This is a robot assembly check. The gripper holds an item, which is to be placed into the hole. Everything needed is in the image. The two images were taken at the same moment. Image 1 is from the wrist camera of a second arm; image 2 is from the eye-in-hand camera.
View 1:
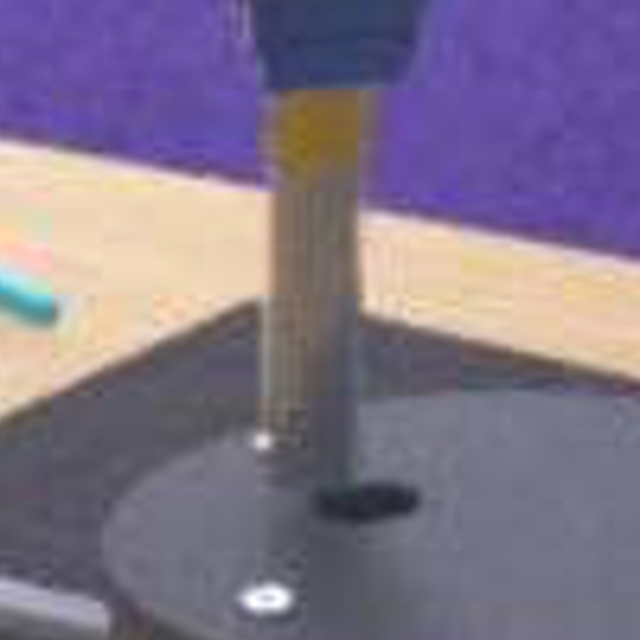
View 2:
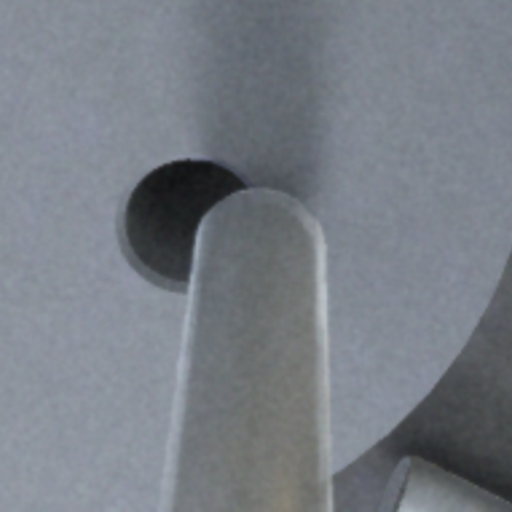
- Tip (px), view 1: (311, 480)
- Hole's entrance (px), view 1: (366, 500)
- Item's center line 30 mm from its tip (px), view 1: (315, 166)
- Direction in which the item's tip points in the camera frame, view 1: [0.05, 0.95, 0.31]
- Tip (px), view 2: (260, 238)
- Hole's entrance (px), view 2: (191, 225)
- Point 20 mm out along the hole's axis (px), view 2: (181, 378)
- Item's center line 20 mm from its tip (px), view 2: (249, 437)
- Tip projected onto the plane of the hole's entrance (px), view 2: (259, 221)
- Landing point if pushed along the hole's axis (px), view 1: (312, 506)
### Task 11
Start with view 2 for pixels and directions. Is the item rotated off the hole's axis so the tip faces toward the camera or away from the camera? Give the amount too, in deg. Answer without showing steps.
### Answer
Toward, 7°
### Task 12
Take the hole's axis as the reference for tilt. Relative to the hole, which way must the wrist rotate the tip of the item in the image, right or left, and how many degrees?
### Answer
Left, 3 degrees
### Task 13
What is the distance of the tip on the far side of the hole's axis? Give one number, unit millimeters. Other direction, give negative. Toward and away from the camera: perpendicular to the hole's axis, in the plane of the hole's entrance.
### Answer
-0.3
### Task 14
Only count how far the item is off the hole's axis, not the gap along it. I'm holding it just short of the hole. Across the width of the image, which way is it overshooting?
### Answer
To the right.
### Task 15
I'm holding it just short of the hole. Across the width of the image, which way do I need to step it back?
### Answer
To the left.
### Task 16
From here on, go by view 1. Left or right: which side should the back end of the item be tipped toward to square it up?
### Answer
Left
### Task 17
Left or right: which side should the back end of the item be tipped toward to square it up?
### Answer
Left
